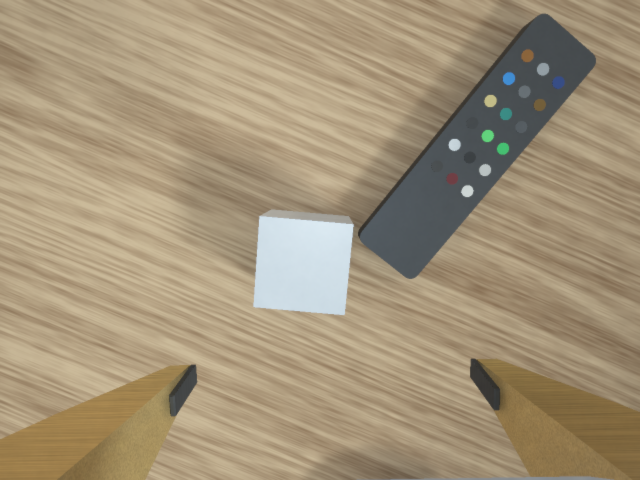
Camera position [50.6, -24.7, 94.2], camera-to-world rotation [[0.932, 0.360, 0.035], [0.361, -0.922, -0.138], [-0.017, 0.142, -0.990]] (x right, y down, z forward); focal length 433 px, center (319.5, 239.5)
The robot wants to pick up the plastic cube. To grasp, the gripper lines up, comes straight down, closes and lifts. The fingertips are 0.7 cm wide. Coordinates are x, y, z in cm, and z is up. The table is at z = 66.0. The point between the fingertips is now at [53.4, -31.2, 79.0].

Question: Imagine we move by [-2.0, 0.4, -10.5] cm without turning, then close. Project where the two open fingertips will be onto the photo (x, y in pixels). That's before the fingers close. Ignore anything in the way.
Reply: [219, 278] and [385, 274]

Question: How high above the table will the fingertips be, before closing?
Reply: 2.5 cm

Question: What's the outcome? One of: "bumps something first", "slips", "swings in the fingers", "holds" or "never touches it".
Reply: holds
